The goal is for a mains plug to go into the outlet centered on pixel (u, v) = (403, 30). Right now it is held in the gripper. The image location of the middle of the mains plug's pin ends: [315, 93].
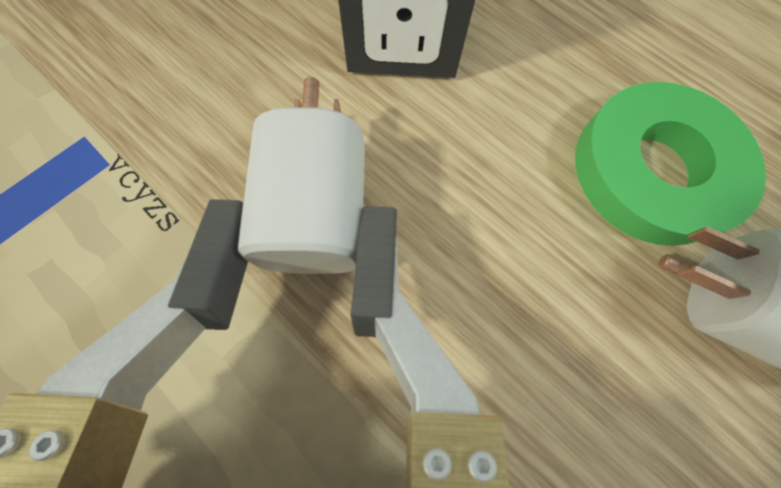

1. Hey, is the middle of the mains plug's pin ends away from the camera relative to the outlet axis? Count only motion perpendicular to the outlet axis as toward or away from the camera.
Yes
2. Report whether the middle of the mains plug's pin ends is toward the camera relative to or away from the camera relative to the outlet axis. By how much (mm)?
Away, 6.7 mm
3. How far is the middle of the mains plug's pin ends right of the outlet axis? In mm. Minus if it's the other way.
-26.3
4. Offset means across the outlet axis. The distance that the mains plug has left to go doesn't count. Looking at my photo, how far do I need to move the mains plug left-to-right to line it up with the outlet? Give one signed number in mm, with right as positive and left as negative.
+26.3 mm
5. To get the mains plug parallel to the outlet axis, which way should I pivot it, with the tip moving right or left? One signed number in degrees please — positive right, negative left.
2.4
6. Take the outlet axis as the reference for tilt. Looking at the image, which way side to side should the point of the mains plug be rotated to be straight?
Right
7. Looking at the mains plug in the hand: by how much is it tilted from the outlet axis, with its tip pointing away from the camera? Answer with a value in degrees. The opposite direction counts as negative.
-0.7
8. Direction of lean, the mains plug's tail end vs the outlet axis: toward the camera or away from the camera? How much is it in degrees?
Away, 0.7°
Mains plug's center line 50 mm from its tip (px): [304, 245]
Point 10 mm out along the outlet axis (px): [402, 54]
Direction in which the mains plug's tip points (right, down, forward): [0.00, -0.96, 0.28]
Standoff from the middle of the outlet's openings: 24.0 mm
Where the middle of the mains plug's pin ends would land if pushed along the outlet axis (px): [323, 34]
